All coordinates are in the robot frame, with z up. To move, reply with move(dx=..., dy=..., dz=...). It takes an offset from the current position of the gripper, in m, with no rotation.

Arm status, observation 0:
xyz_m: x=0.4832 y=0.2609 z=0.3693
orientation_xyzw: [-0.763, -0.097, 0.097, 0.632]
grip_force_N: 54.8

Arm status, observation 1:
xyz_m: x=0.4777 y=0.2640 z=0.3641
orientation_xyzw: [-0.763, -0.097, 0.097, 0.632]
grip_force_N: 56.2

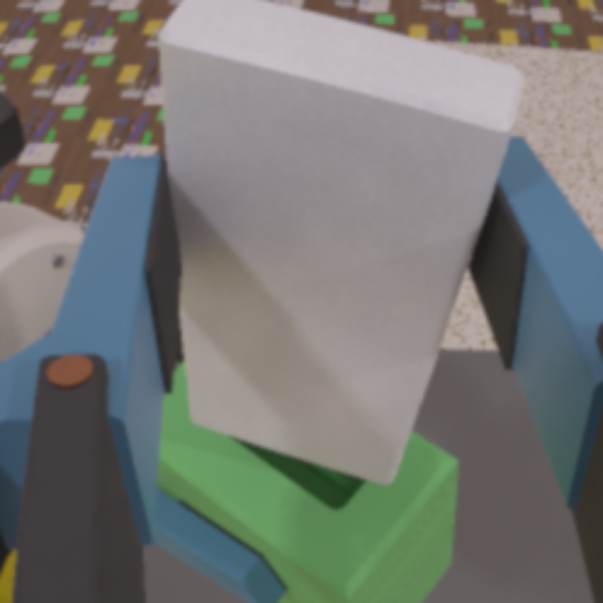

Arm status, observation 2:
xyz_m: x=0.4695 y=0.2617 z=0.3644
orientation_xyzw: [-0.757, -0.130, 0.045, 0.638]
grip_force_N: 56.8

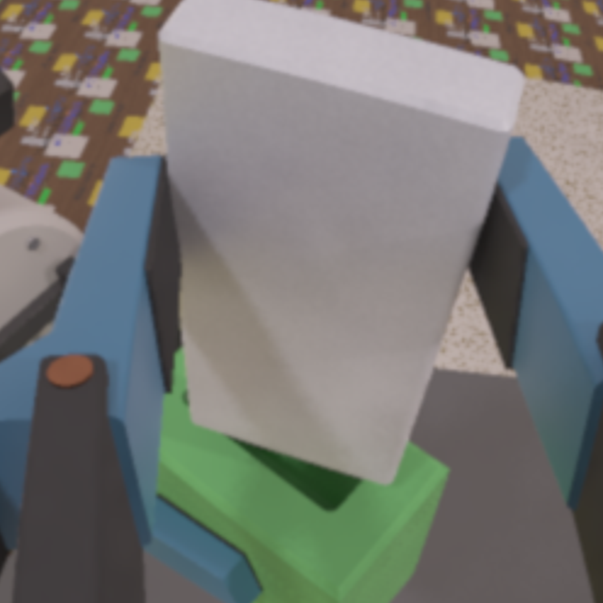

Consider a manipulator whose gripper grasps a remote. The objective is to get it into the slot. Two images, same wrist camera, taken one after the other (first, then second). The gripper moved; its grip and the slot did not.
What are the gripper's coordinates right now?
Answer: x=0.4695 y=0.2617 z=0.3644
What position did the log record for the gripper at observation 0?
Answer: x=0.4832 y=0.2609 z=0.3693
